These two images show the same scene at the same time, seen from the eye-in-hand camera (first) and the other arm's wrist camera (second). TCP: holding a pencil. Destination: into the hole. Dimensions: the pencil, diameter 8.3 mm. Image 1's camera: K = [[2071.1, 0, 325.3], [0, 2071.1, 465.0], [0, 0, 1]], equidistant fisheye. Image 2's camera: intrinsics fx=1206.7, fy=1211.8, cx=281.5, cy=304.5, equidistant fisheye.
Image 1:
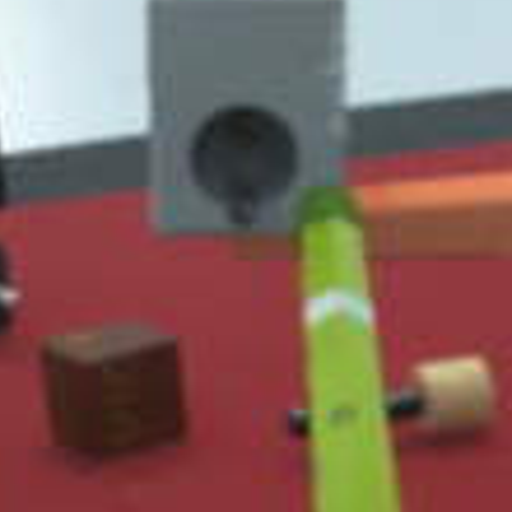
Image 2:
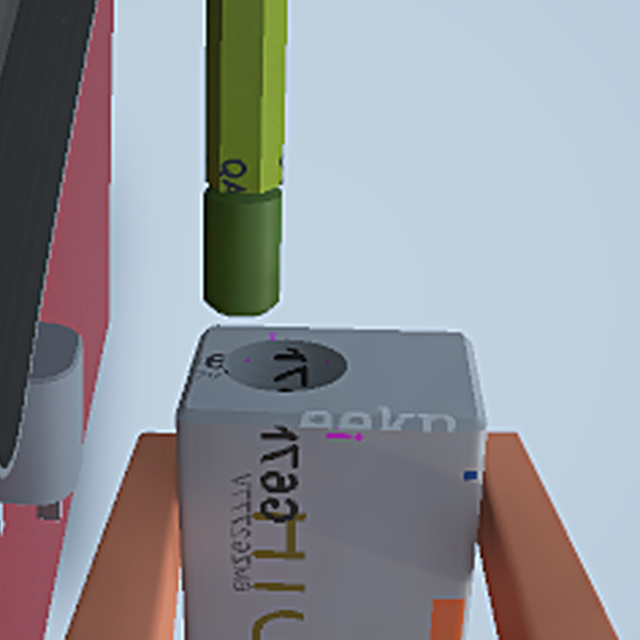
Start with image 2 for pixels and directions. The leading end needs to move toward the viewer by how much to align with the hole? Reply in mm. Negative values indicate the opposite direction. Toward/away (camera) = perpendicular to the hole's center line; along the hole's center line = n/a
-10.7

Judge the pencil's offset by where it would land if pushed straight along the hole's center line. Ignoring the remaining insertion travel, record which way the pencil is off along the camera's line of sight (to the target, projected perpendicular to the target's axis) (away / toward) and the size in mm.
Toward, 10.7 mm

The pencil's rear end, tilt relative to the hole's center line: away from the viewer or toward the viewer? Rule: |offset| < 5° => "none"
none

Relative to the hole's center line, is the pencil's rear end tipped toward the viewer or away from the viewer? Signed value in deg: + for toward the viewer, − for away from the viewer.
0.4

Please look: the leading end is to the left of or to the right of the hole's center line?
Left

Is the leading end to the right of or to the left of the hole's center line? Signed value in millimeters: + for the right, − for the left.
-5.0

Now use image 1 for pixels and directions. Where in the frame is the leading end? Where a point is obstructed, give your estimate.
(327, 212)

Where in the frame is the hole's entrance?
(244, 157)

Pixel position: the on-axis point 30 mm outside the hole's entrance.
(240, 228)

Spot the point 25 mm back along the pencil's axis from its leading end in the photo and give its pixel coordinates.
(333, 272)

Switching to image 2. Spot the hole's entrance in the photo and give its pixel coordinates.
(285, 364)

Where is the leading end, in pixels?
(241, 306)

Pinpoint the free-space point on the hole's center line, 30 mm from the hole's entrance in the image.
(286, 119)

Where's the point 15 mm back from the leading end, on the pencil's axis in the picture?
(243, 173)

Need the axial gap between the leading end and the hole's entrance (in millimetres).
11.7 mm

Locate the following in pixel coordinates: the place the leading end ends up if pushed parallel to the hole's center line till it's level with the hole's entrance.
(242, 404)

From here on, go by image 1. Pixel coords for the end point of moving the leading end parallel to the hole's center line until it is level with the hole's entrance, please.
(325, 185)
